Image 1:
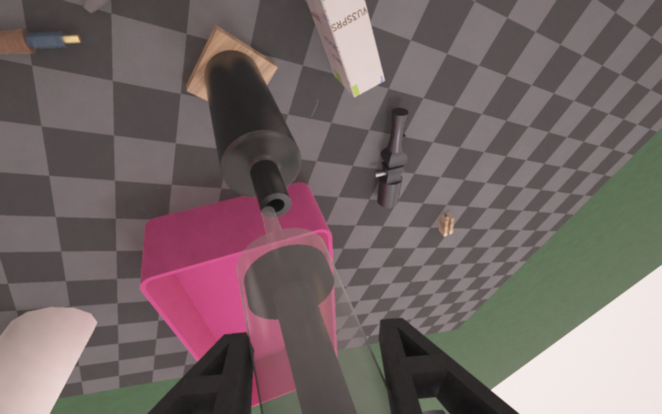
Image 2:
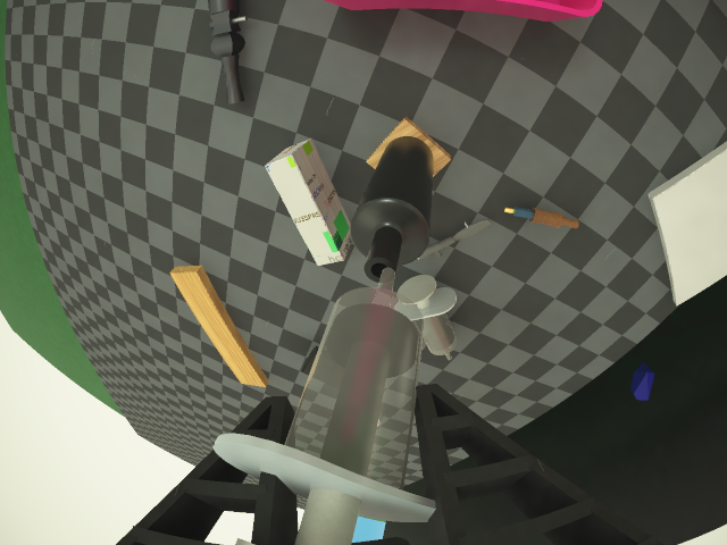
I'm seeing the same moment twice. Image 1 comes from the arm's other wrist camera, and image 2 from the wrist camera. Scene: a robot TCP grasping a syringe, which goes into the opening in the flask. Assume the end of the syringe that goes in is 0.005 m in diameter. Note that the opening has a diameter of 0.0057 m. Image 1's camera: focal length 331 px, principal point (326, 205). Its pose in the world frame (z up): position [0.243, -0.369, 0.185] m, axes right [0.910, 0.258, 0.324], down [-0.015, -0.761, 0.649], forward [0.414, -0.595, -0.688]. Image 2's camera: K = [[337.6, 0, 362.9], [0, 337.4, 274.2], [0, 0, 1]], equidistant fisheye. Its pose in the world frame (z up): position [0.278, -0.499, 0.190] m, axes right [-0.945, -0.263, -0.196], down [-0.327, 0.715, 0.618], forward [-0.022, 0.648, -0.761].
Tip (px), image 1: (267, 211)
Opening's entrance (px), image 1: (275, 205)
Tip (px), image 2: (388, 272)
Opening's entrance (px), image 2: (379, 270)
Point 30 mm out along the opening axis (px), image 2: (360, 345)
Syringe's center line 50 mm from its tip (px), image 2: (353, 426)
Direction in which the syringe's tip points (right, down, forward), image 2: [0.19, -0.63, 0.75]
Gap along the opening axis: 1.2 mm
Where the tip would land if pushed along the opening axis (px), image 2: (389, 270)
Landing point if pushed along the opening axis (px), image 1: (266, 208)
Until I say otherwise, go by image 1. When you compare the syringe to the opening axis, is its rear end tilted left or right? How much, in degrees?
0°
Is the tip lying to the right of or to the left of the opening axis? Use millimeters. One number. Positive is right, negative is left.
-2.9
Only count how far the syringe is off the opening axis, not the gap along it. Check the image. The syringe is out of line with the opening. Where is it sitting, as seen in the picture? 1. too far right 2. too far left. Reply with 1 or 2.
2
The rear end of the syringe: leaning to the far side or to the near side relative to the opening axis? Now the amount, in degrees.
Near side, 1°
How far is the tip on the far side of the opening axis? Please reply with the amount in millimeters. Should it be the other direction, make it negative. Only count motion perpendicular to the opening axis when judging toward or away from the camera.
0.2
